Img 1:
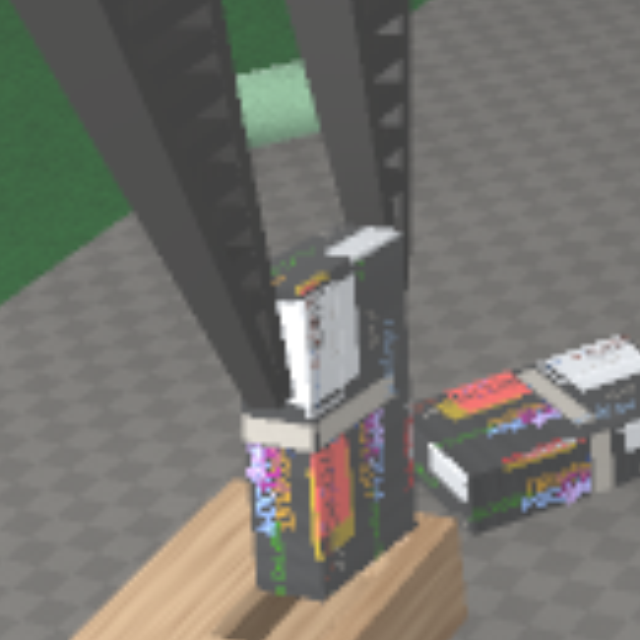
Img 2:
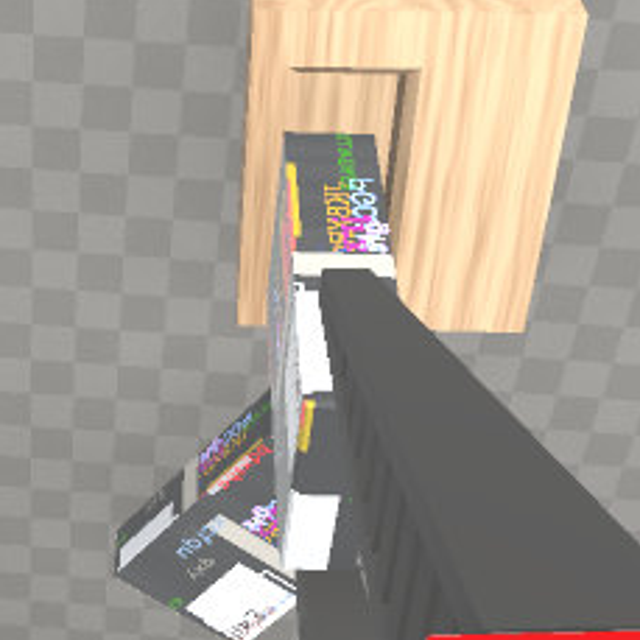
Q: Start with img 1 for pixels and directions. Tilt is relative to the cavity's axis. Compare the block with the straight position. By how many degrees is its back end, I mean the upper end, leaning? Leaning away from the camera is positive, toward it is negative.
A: +7°
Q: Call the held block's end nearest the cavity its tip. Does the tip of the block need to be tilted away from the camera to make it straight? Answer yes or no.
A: yes
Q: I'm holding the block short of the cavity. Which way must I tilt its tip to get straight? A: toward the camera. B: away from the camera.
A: B
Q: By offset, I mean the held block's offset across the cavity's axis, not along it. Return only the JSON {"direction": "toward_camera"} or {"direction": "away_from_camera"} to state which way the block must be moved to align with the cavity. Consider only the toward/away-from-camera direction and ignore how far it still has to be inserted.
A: {"direction": "toward_camera"}
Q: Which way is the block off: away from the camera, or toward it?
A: away
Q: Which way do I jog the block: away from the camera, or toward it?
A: toward
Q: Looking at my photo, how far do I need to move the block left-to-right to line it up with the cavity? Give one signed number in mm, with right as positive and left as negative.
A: -5.1 mm
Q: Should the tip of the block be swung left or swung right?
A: It should be swung right.
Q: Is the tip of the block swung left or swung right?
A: It's swung left.
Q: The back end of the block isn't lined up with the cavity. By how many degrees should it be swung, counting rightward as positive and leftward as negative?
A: -4°
